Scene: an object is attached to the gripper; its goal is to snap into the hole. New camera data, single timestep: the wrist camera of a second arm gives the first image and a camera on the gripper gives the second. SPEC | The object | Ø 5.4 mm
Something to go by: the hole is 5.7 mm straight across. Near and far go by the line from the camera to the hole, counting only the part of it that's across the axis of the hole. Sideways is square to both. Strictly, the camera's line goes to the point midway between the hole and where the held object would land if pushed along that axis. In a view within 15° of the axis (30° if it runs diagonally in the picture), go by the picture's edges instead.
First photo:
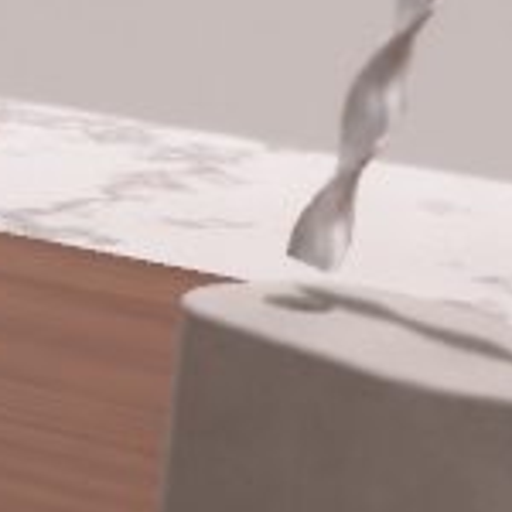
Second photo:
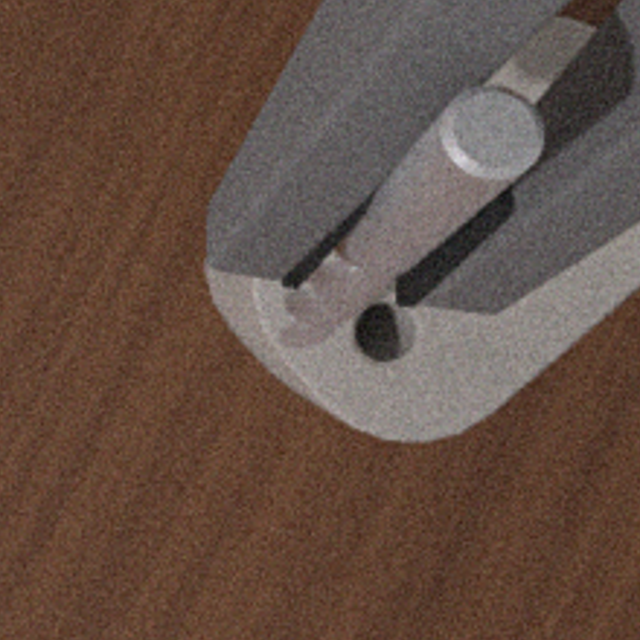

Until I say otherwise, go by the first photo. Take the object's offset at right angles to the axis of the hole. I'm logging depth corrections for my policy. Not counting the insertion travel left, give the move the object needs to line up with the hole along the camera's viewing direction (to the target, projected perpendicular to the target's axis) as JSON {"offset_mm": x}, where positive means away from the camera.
{"offset_mm": -8}
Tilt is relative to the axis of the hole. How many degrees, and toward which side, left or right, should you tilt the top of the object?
15 degrees, left
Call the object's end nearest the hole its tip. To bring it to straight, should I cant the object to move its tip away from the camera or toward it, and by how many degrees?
Tip away from the camera, 8°
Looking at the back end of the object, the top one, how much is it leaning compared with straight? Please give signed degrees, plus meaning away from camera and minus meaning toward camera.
+8°
